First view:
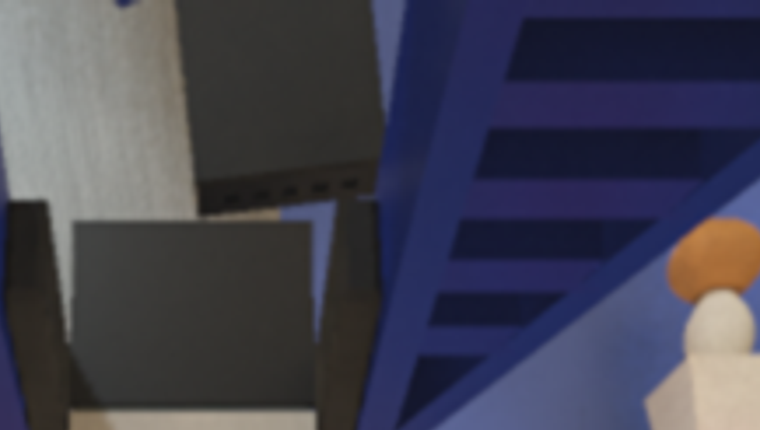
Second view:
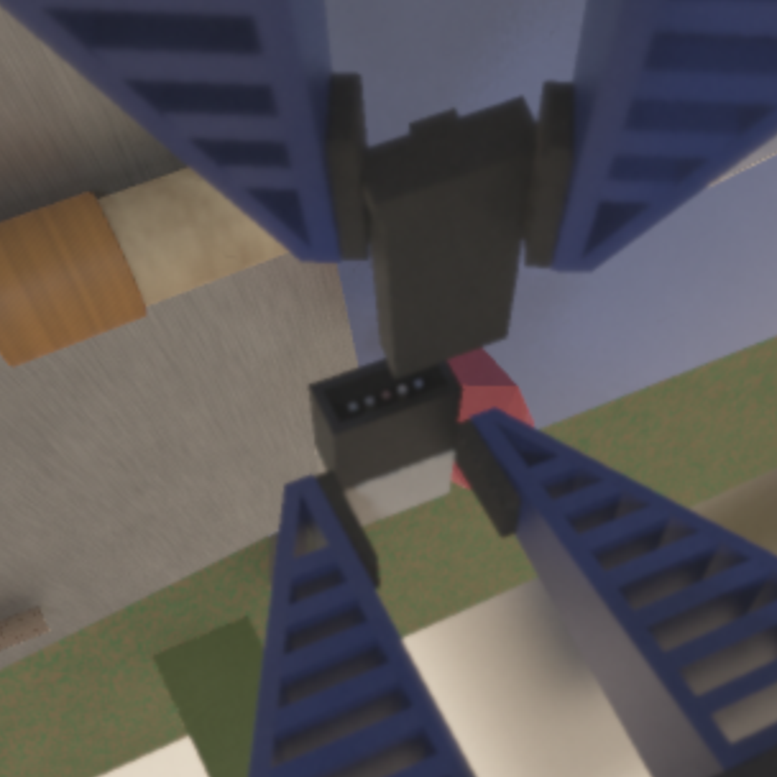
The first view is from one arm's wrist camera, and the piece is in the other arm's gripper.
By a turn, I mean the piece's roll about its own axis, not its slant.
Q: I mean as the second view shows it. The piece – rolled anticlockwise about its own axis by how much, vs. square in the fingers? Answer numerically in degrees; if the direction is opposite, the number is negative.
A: 24.0
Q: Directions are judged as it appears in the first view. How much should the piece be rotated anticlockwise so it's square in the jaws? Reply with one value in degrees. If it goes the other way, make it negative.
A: 24.0
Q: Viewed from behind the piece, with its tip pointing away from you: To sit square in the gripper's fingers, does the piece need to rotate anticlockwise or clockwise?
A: Clockwise
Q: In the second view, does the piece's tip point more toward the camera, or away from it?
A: Away
